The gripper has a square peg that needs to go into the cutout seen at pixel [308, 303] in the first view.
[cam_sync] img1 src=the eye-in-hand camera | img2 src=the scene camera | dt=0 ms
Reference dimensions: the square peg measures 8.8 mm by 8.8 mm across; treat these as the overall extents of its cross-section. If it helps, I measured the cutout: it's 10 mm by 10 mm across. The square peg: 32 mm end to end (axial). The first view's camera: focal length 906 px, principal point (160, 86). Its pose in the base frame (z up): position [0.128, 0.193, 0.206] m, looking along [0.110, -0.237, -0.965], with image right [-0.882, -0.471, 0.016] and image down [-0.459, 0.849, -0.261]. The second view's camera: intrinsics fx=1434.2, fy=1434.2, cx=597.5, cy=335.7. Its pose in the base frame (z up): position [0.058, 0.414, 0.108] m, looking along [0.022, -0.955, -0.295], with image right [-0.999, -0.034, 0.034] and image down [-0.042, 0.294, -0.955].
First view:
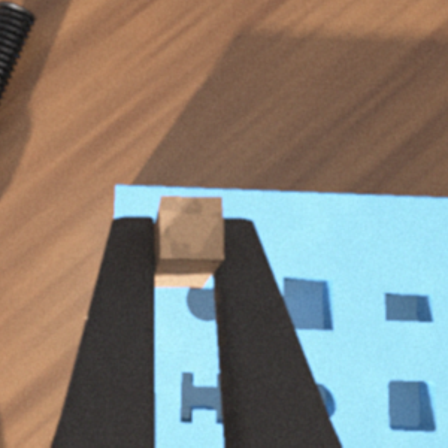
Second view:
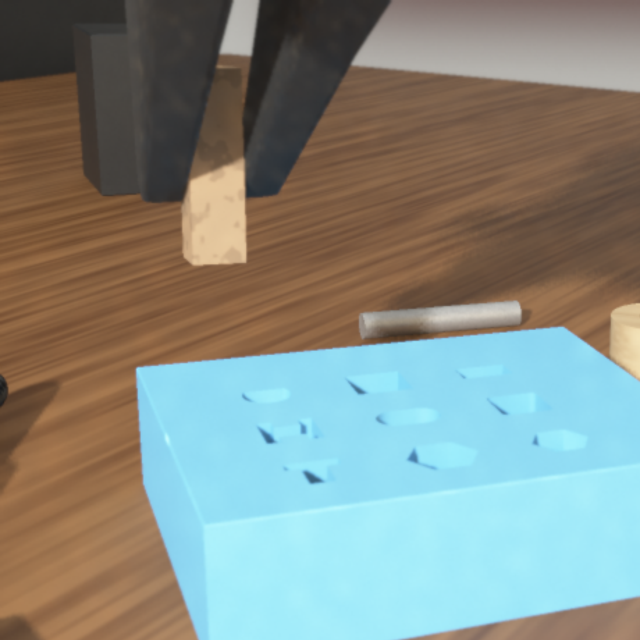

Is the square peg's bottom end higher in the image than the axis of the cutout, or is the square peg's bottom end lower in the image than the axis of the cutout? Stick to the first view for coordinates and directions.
higher
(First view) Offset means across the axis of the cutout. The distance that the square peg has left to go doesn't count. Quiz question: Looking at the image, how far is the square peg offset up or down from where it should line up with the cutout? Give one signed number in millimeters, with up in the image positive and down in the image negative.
+6 mm
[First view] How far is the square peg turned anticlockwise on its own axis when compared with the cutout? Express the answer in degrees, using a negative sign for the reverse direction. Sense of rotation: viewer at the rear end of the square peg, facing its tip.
2
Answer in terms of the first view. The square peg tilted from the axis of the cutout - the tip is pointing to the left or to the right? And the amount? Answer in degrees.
2 degrees left
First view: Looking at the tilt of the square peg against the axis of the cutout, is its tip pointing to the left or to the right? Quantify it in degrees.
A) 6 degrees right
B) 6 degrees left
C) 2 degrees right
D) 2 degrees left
D
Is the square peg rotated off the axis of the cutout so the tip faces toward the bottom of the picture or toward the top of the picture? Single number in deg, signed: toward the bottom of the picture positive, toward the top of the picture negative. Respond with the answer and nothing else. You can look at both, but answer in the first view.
4
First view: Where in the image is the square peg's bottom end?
(177, 261)
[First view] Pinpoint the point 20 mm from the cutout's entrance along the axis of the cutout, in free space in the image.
(327, 300)
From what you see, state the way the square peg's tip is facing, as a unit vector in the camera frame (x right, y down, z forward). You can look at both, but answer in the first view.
[-0.05, 0.33, 0.94]
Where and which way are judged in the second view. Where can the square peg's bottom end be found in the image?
(214, 259)
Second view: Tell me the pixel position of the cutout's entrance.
(378, 382)
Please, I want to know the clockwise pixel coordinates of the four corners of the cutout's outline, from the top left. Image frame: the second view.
(343, 377), (397, 371), (413, 388), (358, 394)
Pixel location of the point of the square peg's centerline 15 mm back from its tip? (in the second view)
(212, 171)
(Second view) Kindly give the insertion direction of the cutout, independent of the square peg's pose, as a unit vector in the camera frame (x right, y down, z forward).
[-0.03, 0.95, 0.29]
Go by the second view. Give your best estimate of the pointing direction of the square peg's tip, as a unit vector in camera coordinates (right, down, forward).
[-0.03, 0.98, 0.22]
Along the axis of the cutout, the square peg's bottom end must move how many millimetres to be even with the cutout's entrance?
23 mm
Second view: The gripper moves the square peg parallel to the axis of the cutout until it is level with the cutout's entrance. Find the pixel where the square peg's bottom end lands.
(220, 389)
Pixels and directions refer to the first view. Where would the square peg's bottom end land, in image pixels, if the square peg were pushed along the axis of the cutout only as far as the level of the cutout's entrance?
(173, 270)
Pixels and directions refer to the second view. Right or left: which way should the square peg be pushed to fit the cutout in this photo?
It should be pushed to the right.
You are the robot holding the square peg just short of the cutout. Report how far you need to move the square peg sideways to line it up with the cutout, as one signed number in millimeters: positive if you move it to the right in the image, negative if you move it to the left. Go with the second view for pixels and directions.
+27 mm
